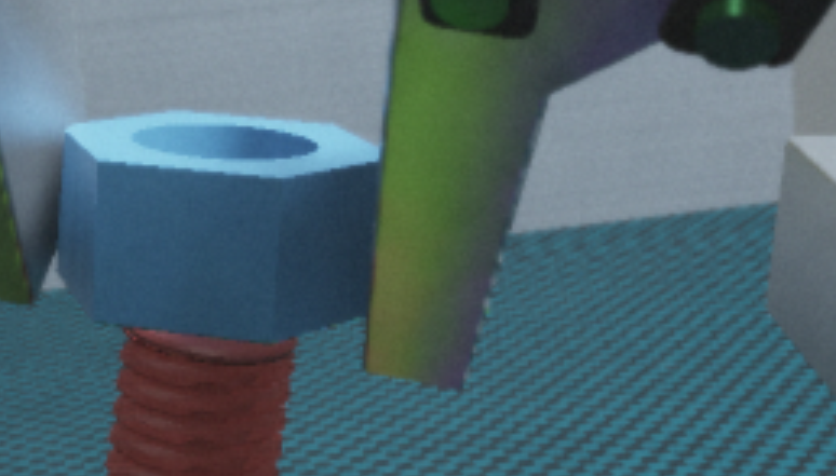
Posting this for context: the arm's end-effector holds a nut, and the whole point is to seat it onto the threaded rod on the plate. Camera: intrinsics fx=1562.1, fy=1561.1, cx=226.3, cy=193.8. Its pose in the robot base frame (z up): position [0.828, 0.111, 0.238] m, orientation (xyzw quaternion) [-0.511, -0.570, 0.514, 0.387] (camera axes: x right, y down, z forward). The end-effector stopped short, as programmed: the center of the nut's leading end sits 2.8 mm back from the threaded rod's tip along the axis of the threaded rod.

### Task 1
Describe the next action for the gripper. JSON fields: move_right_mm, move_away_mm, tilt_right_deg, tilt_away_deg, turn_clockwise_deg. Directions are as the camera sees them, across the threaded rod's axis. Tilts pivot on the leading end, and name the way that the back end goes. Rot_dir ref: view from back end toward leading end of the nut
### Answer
{"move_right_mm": 0.0, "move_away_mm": 0.0, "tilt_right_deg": 5, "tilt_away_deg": 0, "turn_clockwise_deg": 0}
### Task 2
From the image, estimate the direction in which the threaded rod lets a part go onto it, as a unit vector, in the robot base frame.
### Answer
[0.00, -0.22, -0.97]
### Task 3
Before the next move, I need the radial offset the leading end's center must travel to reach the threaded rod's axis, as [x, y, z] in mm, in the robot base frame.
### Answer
[0.0, 0.0, 0.0]
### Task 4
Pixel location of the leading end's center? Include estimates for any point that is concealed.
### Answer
[216, 293]
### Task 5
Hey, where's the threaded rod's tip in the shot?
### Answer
[212, 323]
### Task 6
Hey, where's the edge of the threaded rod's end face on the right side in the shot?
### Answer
[293, 335]
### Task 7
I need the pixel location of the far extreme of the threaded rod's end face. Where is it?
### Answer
[215, 300]
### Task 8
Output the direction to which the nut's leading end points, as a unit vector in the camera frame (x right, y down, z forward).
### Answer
[-0.05, 0.97, 0.22]
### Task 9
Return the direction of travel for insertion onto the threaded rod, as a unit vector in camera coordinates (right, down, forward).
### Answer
[-0.14, 0.97, 0.21]
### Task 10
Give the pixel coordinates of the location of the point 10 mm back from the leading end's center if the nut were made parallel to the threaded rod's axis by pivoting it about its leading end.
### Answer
[232, 182]
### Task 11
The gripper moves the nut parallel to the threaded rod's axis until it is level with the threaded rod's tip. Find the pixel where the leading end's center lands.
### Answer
[212, 323]
